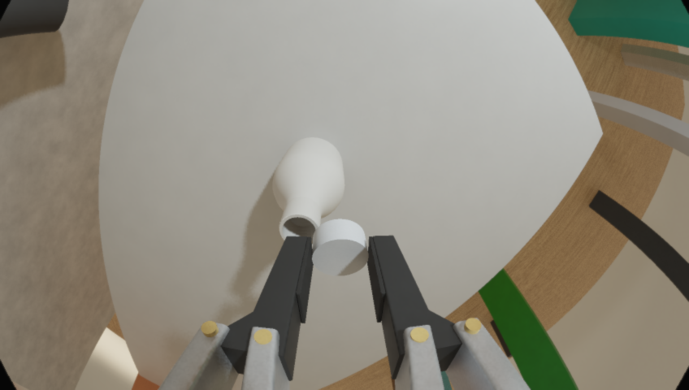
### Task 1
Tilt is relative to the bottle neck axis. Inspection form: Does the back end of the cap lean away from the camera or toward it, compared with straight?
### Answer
The back end leans 7° away from the camera.
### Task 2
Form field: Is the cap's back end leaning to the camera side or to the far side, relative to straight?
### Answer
The back end leans 7° to the far side.
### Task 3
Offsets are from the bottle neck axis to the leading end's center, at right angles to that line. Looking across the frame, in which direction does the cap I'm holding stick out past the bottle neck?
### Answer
To the right.
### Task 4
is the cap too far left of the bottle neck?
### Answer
no
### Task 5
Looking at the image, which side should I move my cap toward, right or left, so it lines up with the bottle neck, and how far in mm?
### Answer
Left, 19.5 mm
